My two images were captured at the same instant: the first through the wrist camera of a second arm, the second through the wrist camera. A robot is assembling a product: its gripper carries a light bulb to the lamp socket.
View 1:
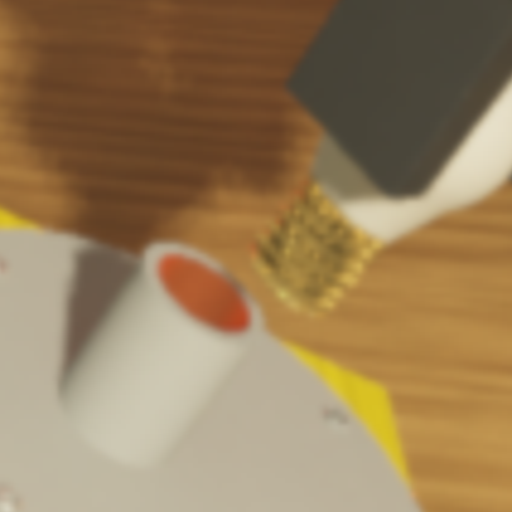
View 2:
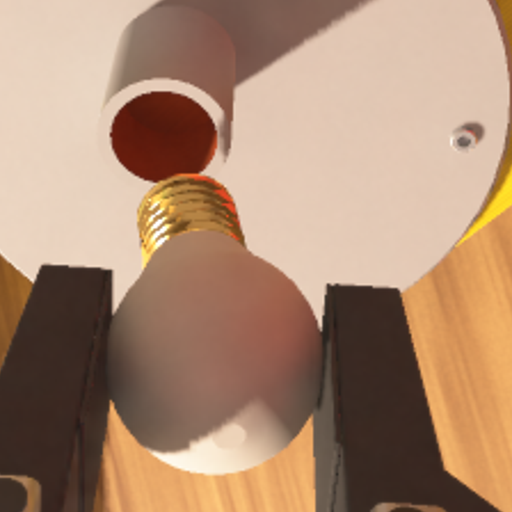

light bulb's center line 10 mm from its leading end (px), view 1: [333, 226]
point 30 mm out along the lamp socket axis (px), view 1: [328, 118]
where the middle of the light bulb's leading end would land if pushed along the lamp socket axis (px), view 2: [190, 181]
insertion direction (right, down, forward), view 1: [-0.55, 0.60, 0.58]
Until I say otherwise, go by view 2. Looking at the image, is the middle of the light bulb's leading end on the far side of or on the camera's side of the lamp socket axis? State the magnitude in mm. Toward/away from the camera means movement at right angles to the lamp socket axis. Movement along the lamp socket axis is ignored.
7 mm to the far side
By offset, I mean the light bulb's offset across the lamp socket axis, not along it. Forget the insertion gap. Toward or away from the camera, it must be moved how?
Toward the camera
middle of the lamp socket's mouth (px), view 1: [204, 293]
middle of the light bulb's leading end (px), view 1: [285, 283]
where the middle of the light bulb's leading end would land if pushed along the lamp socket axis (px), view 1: [253, 327]
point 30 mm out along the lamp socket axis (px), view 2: [144, 267]
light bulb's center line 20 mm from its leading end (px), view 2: [204, 305]
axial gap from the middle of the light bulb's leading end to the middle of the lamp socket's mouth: 8 mm
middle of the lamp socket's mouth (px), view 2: [163, 138]
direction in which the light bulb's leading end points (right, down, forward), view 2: [-0.12, -0.44, 0.89]
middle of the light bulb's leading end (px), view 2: [186, 213]
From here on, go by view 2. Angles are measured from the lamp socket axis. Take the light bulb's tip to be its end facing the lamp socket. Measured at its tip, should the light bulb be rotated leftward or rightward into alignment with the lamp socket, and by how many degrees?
Rightward, 10°
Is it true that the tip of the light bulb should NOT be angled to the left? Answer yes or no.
yes
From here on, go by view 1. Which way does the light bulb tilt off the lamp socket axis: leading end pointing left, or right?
left
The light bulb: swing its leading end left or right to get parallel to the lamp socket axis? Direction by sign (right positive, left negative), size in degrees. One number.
+4
